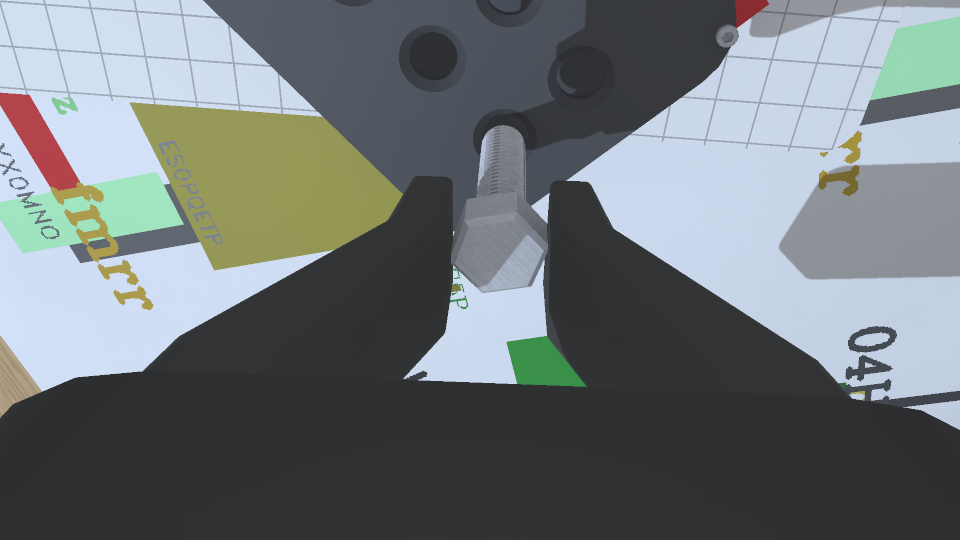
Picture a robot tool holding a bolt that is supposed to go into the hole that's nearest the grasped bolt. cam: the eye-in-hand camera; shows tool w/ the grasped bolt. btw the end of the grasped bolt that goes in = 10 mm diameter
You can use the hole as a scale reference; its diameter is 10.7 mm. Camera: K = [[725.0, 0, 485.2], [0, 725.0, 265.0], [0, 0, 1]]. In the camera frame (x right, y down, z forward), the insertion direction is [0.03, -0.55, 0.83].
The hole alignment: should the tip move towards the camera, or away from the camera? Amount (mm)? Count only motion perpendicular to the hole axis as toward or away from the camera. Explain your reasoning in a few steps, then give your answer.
Tip at (503, 144), hole at (504, 139)
Gap along the axis ≈ 2.8 mm
Pushed straight in, it lands at (503, 139)
Its miss has a component of 0.5 px away from the camera
Scale that way ≈ 4.03 px/mm
Offset = 0.5 / 4.03 = 0.1 mm
Answer: towards, 0.1 mm
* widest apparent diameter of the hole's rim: 46 px
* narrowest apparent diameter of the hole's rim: 43 px
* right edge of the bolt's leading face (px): (524, 145)
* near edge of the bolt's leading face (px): (504, 124)
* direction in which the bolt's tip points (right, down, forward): [0.04, -0.55, 0.83]
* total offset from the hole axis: 0.3 mm
